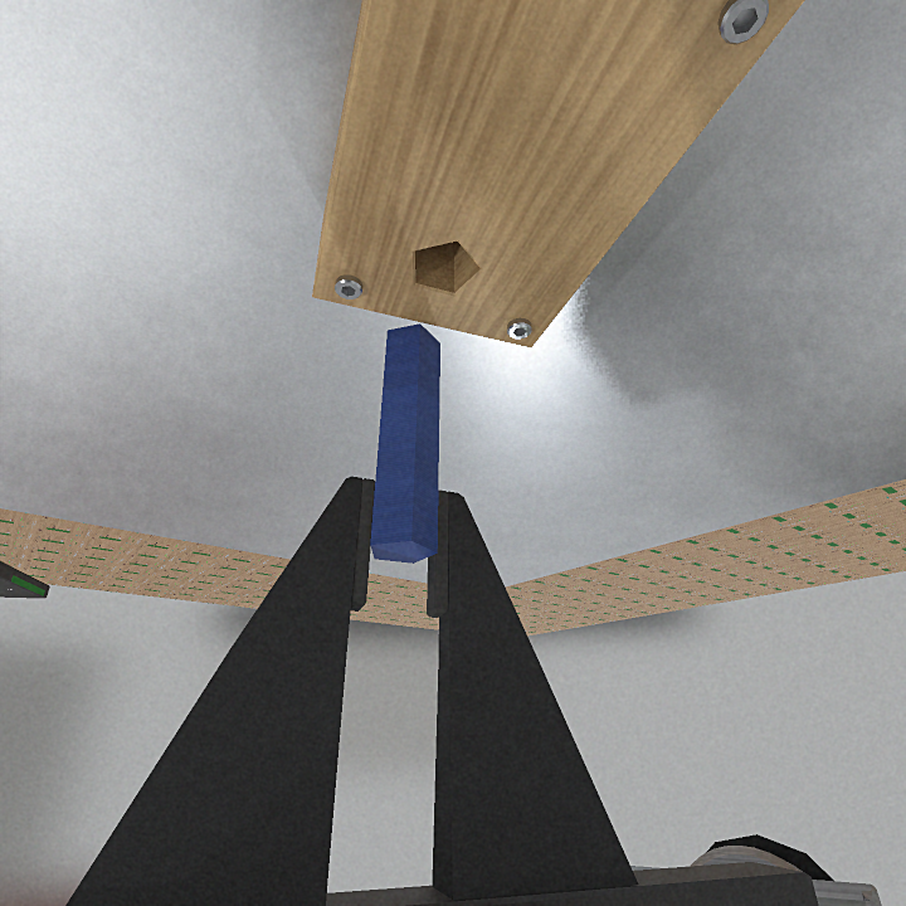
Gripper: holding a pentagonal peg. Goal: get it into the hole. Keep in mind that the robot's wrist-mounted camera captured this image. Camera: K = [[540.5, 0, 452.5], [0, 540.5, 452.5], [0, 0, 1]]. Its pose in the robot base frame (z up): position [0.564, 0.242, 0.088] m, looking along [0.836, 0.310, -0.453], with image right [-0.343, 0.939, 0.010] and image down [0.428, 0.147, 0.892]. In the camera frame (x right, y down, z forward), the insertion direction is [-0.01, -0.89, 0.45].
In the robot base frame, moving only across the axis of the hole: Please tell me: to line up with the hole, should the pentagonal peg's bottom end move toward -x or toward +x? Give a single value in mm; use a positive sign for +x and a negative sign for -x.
-17.7
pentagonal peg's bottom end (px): (411, 342)
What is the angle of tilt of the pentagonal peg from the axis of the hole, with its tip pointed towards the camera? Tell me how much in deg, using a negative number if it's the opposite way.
-3
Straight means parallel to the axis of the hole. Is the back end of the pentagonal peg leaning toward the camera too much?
Yes
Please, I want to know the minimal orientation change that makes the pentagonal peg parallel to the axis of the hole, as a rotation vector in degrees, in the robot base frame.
[-1, 2, 0]
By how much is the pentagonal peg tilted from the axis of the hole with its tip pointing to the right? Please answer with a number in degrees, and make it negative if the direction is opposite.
1
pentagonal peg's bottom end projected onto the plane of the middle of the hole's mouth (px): (412, 335)
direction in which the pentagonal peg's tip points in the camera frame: [0.00, -0.87, 0.49]
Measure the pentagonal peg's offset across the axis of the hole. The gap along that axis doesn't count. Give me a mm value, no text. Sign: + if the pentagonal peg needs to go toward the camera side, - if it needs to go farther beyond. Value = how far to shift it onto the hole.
16.8
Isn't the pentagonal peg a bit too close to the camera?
No
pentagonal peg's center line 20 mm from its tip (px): (407, 432)
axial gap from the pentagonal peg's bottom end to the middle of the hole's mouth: 1.7 mm
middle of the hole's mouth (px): (444, 269)
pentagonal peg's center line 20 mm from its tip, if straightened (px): (409, 435)
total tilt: 3 degrees
